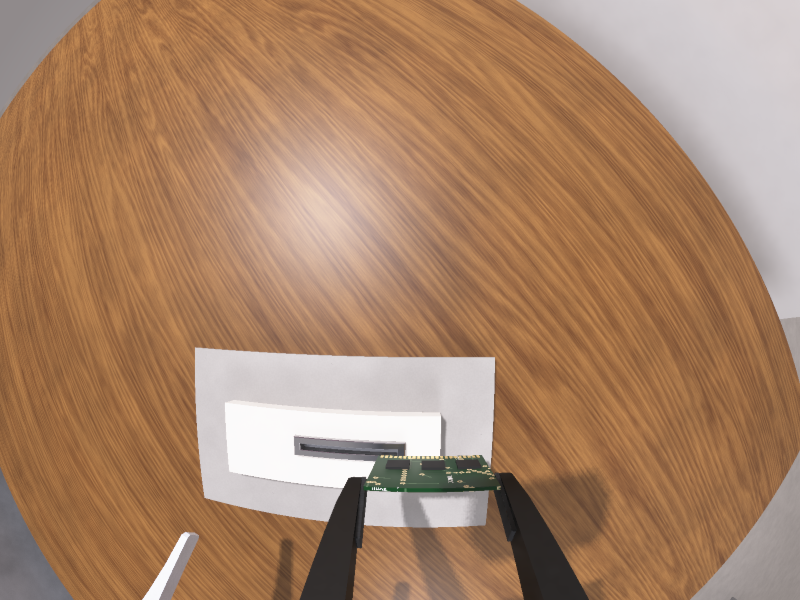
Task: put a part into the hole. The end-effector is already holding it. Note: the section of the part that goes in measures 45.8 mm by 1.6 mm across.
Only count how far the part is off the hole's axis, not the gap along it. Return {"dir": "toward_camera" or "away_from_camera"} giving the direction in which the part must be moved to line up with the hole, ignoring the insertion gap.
{"dir": "away_from_camera"}
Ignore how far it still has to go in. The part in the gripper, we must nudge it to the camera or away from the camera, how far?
Away from the camera, 9.3 mm.
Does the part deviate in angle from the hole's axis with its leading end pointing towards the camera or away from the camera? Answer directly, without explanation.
away
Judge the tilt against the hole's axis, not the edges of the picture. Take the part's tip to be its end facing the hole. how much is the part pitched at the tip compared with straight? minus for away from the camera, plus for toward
-3°
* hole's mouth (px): (347, 450)
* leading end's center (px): (430, 457)
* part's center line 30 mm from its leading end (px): (431, 480)
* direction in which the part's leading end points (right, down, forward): [0.07, 0.17, 0.98]
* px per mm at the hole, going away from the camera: 1.9
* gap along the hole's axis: 8.5 mm
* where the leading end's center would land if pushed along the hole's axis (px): (429, 451)
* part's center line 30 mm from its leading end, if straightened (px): (433, 484)
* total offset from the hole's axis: 38.5 mm
